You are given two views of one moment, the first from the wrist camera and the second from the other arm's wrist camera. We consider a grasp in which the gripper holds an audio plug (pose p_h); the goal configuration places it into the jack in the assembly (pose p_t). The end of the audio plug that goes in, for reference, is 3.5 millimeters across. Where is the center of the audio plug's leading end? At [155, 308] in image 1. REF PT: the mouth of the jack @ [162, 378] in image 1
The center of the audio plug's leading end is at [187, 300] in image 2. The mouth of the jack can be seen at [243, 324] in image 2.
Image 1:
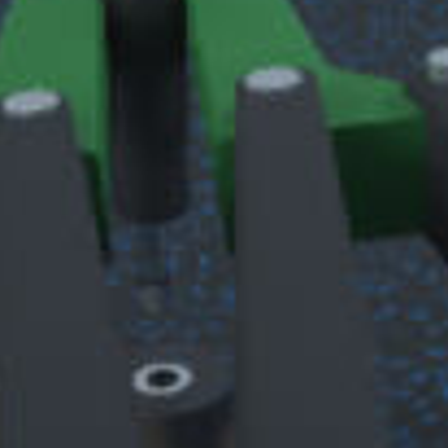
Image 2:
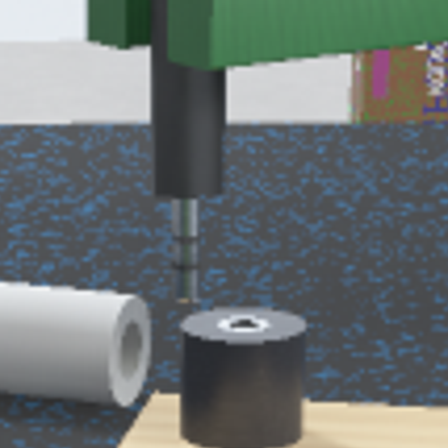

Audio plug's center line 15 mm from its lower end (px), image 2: [187, 184]

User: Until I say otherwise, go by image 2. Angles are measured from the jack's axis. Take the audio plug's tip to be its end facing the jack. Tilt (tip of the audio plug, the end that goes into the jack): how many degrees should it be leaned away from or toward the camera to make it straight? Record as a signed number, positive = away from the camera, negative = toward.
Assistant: 4°

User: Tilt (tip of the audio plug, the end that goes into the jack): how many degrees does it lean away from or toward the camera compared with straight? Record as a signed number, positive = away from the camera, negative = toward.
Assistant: -4°

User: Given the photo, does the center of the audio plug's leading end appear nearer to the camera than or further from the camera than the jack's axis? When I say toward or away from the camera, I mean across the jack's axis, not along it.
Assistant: Nearer

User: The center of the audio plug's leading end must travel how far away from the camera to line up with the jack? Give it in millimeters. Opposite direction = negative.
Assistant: 5.2
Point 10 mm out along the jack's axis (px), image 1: [154, 305]
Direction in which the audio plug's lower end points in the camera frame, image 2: [0.03, 0.95, 0.32]

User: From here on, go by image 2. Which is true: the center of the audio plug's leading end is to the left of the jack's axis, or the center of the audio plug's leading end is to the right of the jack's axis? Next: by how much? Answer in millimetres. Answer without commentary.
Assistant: 7.2 mm left

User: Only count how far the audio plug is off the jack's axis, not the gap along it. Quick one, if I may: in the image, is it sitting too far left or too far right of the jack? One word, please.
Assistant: left
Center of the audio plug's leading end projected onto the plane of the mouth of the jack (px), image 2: [187, 335]
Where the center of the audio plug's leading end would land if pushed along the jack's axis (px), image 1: [159, 340]
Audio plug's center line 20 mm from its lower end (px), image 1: [149, 160]
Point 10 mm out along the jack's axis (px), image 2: [245, 250]
